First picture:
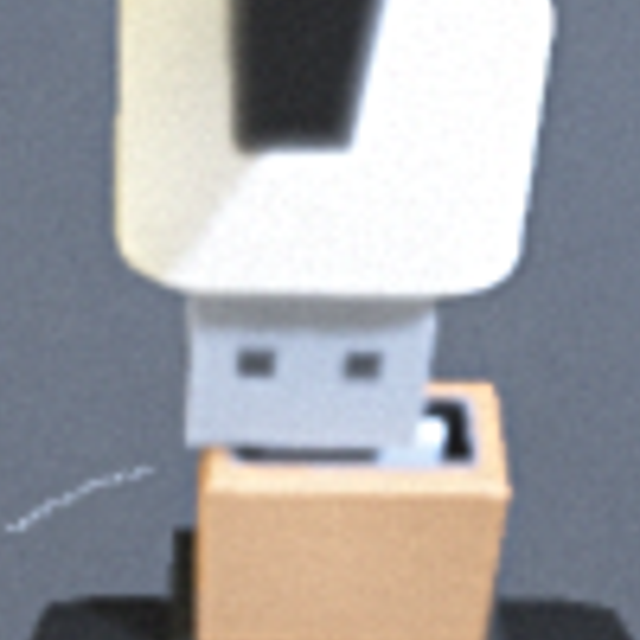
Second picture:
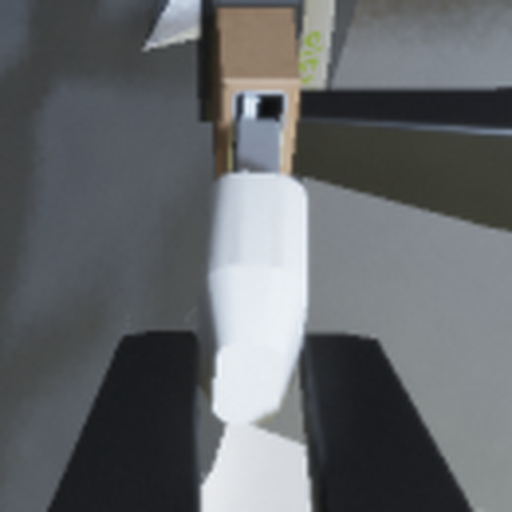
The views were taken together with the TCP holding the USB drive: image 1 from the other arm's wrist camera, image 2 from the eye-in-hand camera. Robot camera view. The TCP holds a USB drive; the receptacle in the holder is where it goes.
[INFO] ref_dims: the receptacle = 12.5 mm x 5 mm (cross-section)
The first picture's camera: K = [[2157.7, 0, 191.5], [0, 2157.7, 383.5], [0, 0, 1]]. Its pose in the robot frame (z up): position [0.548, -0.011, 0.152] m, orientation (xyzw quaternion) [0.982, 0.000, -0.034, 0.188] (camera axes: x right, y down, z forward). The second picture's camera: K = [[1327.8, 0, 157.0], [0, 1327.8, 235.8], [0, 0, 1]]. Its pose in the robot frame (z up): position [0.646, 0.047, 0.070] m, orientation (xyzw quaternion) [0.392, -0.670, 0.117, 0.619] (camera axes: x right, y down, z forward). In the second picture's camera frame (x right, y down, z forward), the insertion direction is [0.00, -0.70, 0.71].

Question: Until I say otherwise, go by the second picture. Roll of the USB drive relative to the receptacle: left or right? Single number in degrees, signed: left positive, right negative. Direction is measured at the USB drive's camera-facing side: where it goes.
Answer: 0
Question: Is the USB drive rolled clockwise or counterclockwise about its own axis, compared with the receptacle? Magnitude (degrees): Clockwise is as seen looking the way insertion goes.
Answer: 0°
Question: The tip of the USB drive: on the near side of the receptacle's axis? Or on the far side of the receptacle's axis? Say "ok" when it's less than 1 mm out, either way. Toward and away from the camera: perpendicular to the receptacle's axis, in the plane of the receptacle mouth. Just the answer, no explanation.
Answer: far side
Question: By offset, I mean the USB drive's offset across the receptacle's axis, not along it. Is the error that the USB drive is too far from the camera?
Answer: Yes
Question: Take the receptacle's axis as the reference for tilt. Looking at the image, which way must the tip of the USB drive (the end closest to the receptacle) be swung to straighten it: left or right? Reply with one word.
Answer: left
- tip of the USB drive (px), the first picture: x=301, y=421
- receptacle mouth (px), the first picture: x=352, y=430
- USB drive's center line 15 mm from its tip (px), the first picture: x=319, y=184
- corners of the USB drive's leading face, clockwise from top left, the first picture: x=187, y=392, x=412, y=395, x=419, y=452, x=187, y=448
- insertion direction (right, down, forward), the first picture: [-0.02, 0.72, 0.69]
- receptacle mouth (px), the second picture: x=256, y=139
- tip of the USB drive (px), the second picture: x=255, y=161
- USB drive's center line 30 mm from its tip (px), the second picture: x=248, y=374
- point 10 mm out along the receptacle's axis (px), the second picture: x=261, y=202
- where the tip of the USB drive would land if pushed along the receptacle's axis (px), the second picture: x=254, y=157
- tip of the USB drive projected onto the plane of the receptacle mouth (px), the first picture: x=301, y=429
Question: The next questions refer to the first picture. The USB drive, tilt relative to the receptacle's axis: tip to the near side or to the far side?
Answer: near side
